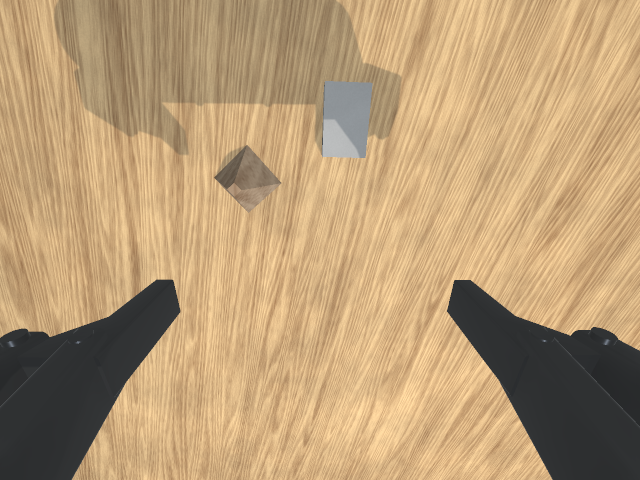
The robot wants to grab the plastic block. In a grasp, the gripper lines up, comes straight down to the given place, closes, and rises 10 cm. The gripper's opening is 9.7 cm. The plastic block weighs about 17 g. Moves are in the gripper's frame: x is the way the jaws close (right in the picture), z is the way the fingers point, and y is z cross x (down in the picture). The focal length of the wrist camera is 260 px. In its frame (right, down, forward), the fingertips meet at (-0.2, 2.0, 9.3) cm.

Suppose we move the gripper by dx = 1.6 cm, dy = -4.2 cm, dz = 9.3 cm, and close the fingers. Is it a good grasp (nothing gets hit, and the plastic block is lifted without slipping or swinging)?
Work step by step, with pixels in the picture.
Open fingertips: (264, 153) and (418, 155)
Their height above the table: 0.9 cm
Way in: clear.
The fingers overlap it by 0.9 cm from their tips.
Width at the pads: 2.5 cm
Once gripped, the pads press on it head-on.
Weight: about 17 g
Center of mass: (344, 122), 1.7 cm horizontally from the middle of where it's gripped
The pads can hold that.
Answer: Yes
